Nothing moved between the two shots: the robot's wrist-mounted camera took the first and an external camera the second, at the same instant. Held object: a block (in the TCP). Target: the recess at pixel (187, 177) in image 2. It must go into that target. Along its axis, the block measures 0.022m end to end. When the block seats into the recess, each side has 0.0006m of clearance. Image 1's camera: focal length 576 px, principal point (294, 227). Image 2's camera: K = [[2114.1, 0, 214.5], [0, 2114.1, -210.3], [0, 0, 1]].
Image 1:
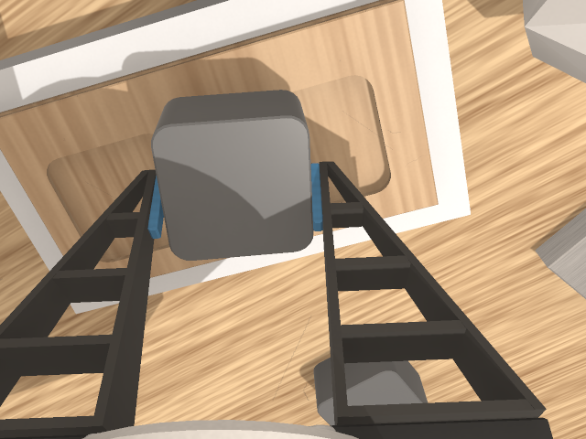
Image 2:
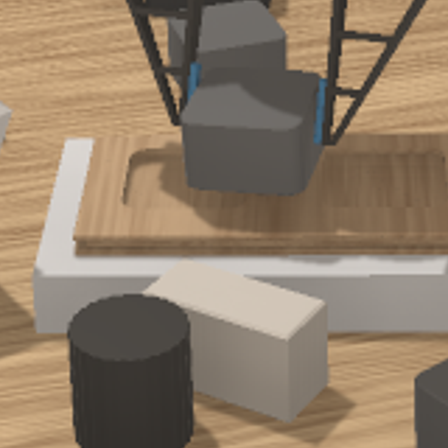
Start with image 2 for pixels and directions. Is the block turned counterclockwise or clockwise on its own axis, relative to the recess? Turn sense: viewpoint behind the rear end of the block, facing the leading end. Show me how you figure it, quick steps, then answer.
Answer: Across its leading end, its midline runs from (200, 158) to (315, 166)
Matched to the recess, that would run from (198, 165) to (316, 159)
So it's rolled about 13° clockwise
=> Clockwise
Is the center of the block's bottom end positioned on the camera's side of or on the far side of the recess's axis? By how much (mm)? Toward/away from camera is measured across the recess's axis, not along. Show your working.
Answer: Image 2: leading end at (257, 162), recess at (187, 177)
Image 1: leading end at (237, 158), recess at (319, 150)
Let g be the gap along the axis, d the offset away from image 2's camera, and s the offset to the right in image 2
s ≈ 20.6 mm
In image 2 it looks 3.4 mm out along the axis: 0.88 g + 0.48 d - 0.01 s = 3.4
In image 1 it looks -2.1 mm out along the axis: 0.4 g + 0.91 d + 0.12 s = -2.1
Solving: g = 9.0 mm, d = -9.0 mm
=> 9.0 mm to the camera's side
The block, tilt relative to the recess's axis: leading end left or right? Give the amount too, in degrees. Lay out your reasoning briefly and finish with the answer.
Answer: Leading end at (257, 162)
20 mm back along its center line: (252, 100)
If it were straight, that would be at (255, 100)
The difference has a component of 3.2 px left
At about 3.49 px/mm, that's 3.2 / 3.49 = 0.9 mm
Its rear end leans asin(0.9 / 20) = 3° that way, so its leading end points right
=> 3 degrees right
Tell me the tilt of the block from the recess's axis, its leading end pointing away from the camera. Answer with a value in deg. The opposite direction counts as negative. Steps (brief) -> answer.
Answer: If it were straight, the block would be seen about 62° from end-on
It's seen about 61° from end-on
Its rear end leans 62 - 61 = 1° towards the camera, so its leading end points away from the camera
=> 1
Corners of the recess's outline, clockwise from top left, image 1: (237, 107), (369, 70), (394, 188), (275, 219)
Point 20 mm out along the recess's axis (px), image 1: (325, 181)
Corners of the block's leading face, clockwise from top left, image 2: (215, 130), (327, 137), (301, 197), (184, 188)
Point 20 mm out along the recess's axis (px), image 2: (184, 116)
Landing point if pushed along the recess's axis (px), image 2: (258, 190)
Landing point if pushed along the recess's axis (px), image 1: (238, 145)
